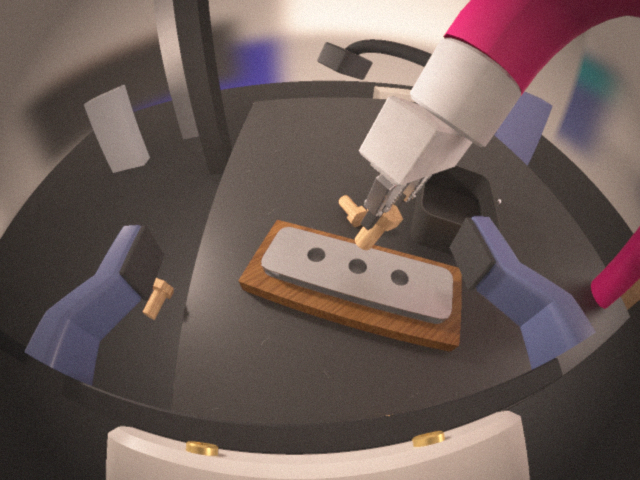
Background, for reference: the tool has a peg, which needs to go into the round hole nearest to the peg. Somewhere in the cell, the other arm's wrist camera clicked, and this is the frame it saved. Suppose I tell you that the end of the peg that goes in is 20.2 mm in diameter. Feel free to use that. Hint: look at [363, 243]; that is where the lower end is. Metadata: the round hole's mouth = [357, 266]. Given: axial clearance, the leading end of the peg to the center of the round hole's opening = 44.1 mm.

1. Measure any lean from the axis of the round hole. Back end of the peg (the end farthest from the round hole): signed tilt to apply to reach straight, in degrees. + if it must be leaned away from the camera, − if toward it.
-8°
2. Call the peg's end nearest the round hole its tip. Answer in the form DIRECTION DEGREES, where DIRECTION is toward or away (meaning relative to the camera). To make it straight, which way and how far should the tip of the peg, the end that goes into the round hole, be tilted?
away 8
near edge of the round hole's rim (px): [356, 273]
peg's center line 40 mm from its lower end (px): [382, 217]
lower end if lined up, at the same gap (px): [362, 242]
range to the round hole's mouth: 30.7 cm
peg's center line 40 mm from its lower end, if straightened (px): [368, 216]
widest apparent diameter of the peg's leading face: 18 px
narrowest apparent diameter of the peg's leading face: 11 px
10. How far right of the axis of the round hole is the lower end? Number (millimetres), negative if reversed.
+0.6
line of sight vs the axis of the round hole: 36°
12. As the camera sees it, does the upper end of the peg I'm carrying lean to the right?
Yes
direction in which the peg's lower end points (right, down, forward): [-0.36, 0.64, 0.68]
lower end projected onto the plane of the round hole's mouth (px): [358, 266]
